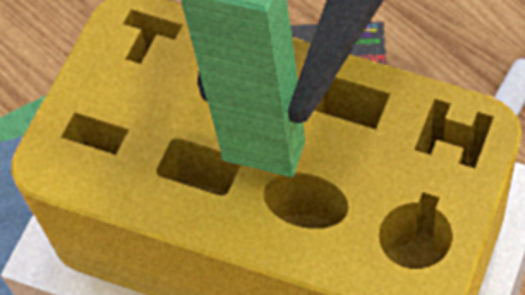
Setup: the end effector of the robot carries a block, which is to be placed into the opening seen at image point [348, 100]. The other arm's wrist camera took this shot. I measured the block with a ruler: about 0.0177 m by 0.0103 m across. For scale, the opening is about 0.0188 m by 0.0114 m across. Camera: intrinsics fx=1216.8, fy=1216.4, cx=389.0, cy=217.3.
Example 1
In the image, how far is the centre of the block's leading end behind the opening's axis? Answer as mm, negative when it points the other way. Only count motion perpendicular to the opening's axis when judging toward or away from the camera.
-15.9

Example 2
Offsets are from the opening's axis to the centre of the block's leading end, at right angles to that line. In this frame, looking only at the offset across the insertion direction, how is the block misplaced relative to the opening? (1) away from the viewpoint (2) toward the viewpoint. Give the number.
2

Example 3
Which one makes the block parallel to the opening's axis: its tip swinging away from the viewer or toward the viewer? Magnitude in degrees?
Toward, 1°

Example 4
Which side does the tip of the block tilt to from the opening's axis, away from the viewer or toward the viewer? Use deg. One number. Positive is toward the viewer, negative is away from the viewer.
-1

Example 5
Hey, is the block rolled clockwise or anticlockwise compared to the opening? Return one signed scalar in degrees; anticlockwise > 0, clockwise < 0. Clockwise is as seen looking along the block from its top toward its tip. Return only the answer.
+4

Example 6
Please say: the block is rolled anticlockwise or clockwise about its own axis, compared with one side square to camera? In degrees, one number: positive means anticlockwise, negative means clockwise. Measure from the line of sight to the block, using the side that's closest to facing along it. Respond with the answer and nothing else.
-27

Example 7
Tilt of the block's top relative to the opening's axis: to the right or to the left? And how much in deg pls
0°
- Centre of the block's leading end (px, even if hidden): (264, 152)
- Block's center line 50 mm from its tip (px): (241, 35)
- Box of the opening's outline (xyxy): [306, 72, 390, 129]
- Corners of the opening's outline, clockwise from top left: (321, 72), (390, 93), (375, 129), (306, 108)
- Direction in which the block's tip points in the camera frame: [0.00, 0.43, 0.90]
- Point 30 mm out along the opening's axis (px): (345, 32)
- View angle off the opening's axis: 32°
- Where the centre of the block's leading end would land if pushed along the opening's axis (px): (266, 164)
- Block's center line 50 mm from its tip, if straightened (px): (243, 32)
